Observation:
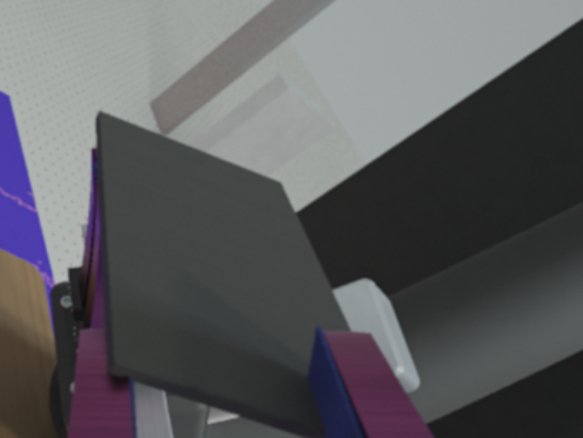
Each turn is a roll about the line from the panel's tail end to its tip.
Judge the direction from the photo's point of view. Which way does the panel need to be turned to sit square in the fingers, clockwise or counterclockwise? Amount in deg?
Counterclockwise, 23°
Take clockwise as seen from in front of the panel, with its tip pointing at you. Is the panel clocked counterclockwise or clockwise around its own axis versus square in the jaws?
Counterclockwise
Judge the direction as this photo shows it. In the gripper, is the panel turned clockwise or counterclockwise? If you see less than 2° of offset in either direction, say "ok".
Clockwise
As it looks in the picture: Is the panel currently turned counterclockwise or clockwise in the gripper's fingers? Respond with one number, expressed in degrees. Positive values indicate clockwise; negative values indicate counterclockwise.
23
